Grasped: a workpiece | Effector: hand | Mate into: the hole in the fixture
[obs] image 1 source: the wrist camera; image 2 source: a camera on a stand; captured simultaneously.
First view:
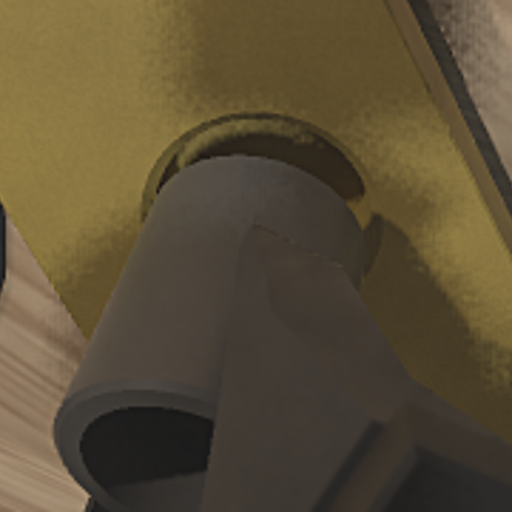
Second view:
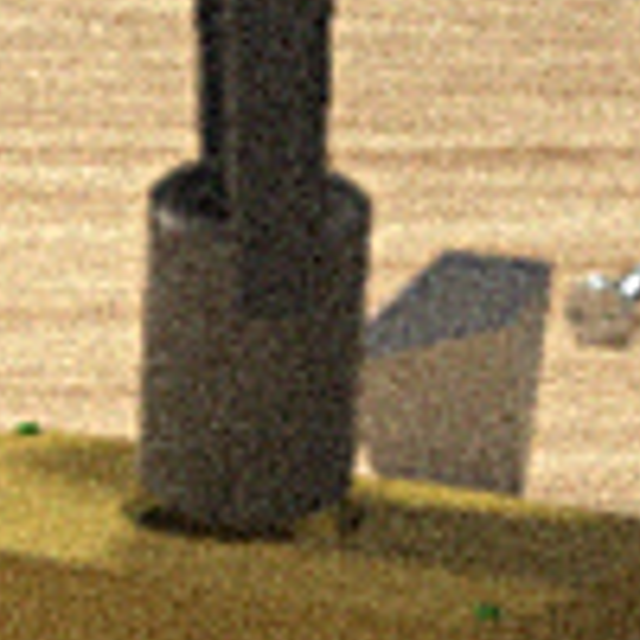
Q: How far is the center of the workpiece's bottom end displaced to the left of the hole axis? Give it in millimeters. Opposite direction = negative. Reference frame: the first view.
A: 0.0
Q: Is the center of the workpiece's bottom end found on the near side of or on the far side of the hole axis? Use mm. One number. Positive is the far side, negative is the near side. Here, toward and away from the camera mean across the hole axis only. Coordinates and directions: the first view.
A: 0.0
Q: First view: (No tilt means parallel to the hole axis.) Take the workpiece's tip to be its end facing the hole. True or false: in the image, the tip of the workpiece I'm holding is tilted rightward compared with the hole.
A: True
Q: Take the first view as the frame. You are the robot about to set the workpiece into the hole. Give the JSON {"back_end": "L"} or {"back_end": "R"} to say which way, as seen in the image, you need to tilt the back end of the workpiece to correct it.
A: {"back_end": "R"}
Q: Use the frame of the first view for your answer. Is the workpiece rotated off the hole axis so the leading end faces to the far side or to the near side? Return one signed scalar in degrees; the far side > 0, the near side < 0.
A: -13.5
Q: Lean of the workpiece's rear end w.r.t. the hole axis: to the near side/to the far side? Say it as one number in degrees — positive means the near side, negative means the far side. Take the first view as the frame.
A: -13.5
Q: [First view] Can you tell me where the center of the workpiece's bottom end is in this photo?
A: (256, 242)
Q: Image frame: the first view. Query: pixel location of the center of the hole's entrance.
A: (260, 222)
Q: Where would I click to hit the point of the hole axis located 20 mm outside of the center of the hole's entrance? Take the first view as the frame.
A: (247, 284)
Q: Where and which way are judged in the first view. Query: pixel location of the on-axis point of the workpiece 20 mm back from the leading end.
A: (227, 329)
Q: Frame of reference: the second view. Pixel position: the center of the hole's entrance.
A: (244, 513)
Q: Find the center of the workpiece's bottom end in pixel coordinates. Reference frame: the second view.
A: (245, 471)
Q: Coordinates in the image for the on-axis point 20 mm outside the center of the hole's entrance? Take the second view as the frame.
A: (247, 390)
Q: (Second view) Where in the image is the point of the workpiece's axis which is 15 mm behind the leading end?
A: (250, 386)
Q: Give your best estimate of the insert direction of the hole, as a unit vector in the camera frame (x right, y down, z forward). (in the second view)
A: [-0.04, 0.97, 0.24]
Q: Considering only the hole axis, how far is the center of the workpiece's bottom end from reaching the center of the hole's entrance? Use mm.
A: 6.8 mm
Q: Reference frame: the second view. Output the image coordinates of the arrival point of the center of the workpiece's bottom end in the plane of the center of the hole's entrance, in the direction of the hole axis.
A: (244, 513)
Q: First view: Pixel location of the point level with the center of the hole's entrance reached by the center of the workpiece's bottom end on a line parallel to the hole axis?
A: (260, 222)
